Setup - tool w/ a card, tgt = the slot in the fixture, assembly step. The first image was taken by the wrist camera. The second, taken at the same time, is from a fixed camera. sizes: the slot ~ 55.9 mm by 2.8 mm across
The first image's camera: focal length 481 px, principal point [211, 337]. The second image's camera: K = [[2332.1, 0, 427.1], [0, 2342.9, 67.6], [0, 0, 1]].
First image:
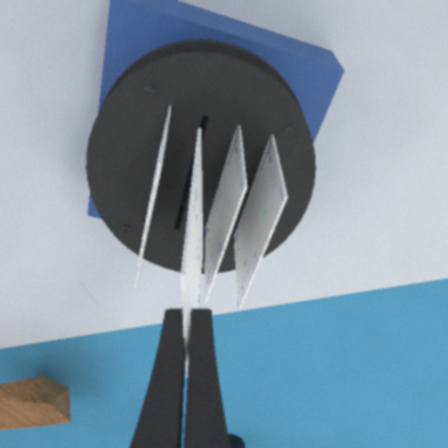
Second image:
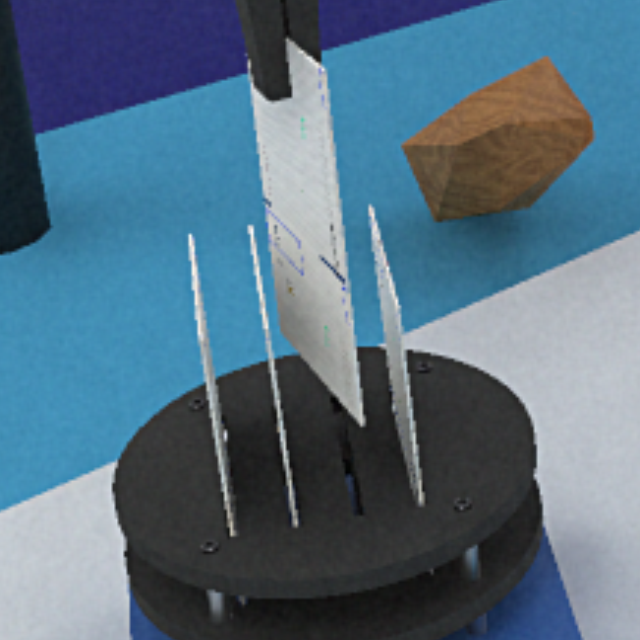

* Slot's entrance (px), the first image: [190, 177]
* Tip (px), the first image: [200, 195]
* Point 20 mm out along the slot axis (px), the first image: [188, 199]
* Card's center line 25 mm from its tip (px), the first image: [197, 229]
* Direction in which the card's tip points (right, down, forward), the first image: [0.03, -0.72, 0.70]
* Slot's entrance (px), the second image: [346, 452]
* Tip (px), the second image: [320, 376]
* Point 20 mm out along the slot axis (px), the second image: [336, 381]
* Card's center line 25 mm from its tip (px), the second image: [309, 280]
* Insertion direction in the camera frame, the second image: [0.10, 0.92, 0.38]
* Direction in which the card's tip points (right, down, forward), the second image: [0.09, 0.93, 0.35]
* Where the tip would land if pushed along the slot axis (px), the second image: [333, 469]
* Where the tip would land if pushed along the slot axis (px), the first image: [201, 166]
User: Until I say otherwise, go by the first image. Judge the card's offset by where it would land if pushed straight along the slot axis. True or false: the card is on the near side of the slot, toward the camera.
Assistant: True
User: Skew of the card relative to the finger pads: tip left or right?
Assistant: Right
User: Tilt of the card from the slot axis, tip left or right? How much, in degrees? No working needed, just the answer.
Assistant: Right, 1.7 degrees
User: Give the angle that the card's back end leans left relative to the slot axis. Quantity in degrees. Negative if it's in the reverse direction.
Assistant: 1.7
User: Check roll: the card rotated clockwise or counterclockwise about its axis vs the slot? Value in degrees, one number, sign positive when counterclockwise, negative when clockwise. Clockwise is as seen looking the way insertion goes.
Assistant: 15.4
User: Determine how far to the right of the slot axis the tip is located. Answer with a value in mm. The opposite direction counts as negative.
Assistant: 5.0
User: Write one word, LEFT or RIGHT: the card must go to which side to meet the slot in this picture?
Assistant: LEFT
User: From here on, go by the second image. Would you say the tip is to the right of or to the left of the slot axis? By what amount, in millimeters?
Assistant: Left, 3.7 mm
